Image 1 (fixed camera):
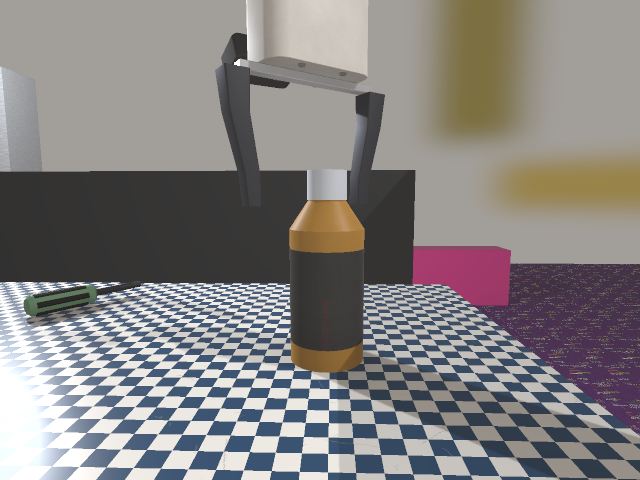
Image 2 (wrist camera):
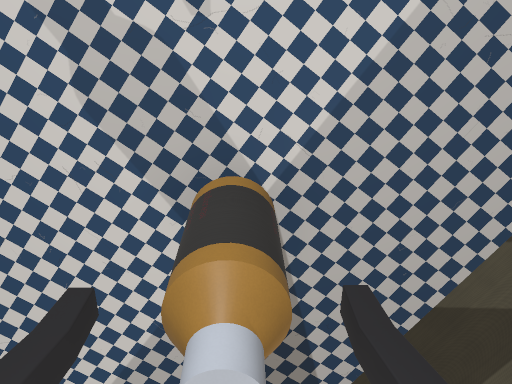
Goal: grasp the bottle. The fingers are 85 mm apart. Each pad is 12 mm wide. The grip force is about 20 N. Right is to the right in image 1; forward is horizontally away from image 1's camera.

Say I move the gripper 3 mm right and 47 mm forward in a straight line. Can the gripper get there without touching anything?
Yes.
